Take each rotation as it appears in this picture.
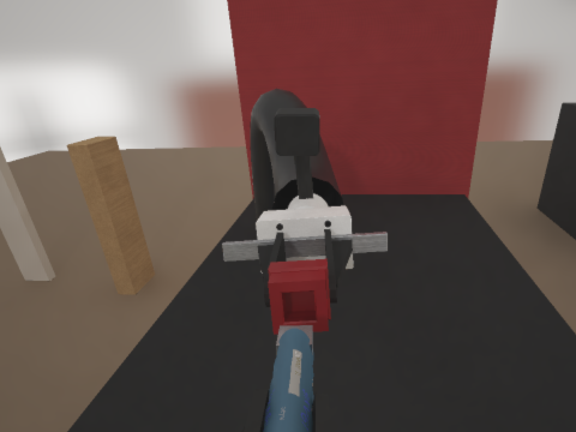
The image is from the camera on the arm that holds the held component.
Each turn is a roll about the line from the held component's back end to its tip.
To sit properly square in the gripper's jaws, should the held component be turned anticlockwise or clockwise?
clockwise
